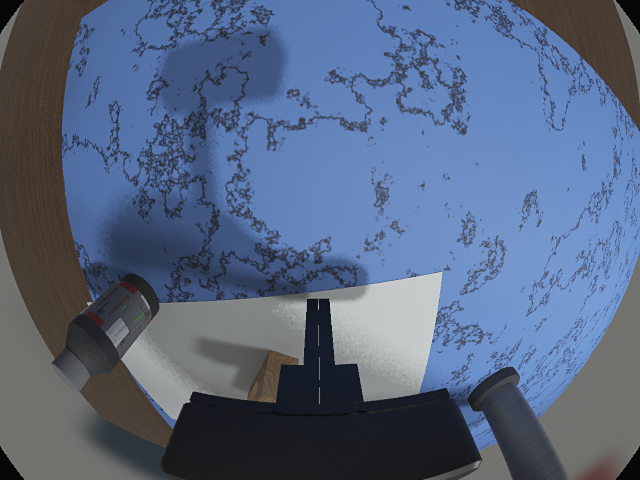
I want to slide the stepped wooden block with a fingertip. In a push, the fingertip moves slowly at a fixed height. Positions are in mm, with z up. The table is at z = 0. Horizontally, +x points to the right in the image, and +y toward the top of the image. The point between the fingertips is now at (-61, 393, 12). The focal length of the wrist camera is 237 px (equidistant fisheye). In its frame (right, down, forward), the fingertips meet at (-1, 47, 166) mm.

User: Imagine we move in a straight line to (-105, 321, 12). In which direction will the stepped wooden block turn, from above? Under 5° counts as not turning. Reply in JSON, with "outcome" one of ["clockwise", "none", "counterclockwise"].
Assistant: {"outcome": "counterclockwise"}
